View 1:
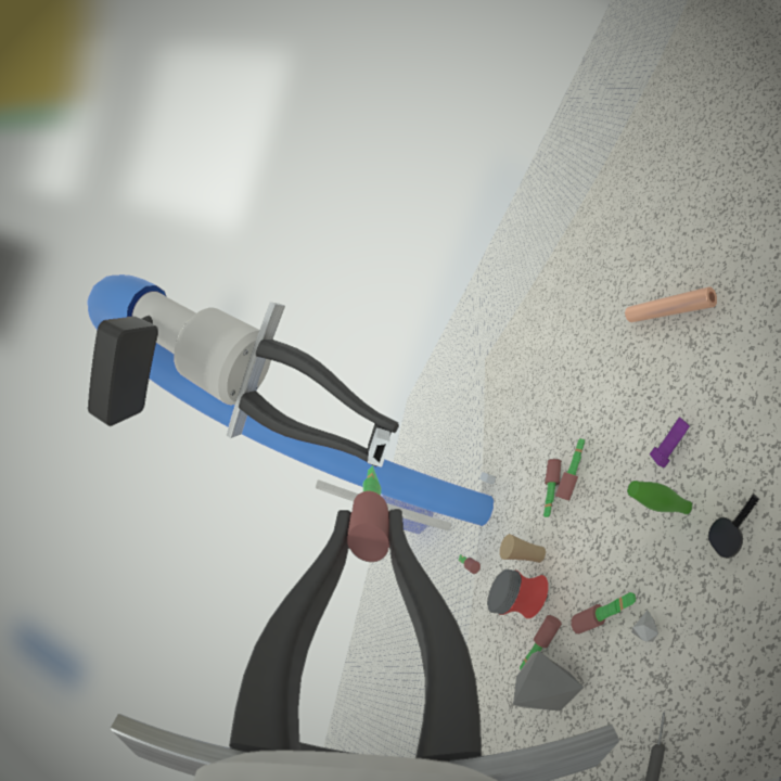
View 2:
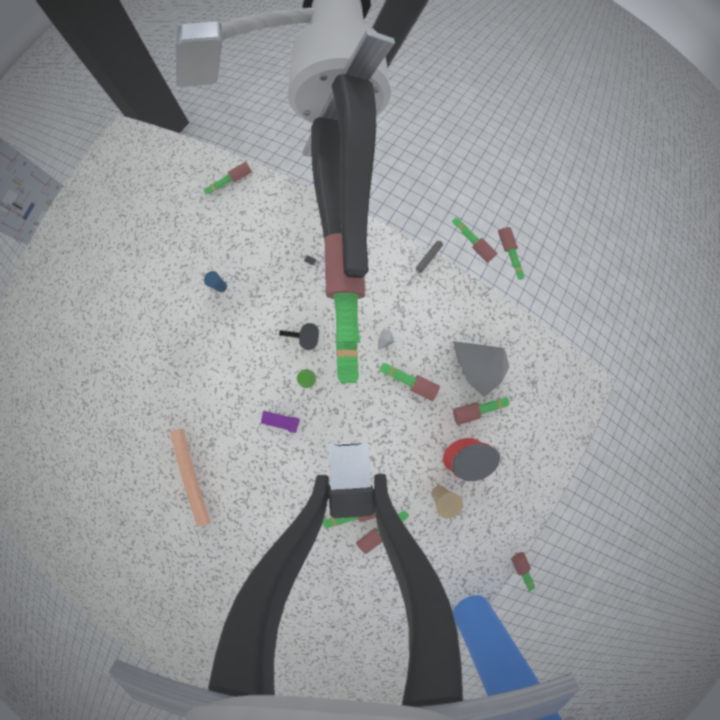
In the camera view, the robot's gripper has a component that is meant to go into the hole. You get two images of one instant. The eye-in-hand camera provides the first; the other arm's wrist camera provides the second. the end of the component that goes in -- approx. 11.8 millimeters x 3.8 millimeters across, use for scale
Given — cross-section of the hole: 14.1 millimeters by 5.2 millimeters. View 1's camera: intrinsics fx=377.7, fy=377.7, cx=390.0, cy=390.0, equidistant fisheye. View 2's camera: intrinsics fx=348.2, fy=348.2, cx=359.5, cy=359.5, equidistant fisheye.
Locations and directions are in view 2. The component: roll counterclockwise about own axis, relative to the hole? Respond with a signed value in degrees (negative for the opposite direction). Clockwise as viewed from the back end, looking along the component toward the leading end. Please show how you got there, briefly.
Across its leading end, its midline runs from (343, 383) to (356, 383)
Matched to the hole, that would run from (341, 383) to (358, 383)
So it's rolled about 36° counterclockwise
Answer: 36
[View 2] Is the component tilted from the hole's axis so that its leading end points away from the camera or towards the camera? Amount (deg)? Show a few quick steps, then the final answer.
If it were straight, the component would be seen about 91° from end-on
It's seen about 91° from end-on
Its back end leans 91 - 91 = 0°
Answer: 0°
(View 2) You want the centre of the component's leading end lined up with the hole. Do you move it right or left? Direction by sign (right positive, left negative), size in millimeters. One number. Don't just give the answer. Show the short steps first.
Leading end at (350, 383), hole at (348, 444)
Gap along the axis ≈ 29.4 mm
Pushed straight in, it lands at (353, 445)
Its miss has a component of 5.1 px right
Scale that way ≈ 2.1 px/mm
Offset = 5.1 / 2.1 = 2.4 mm
Answer: -2.4
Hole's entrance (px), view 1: (378, 452)
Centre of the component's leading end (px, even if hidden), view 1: (373, 473)
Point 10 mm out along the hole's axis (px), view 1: (378, 458)
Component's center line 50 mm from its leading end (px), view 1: (370, 517)
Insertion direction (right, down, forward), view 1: [-0.01, -0.21, 0.98]
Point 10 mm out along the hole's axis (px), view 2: (347, 424)
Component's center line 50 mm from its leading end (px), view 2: (345, 280)
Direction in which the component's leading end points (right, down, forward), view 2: [0.05, 1.00, -0.08]
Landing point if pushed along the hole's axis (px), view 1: (374, 454)
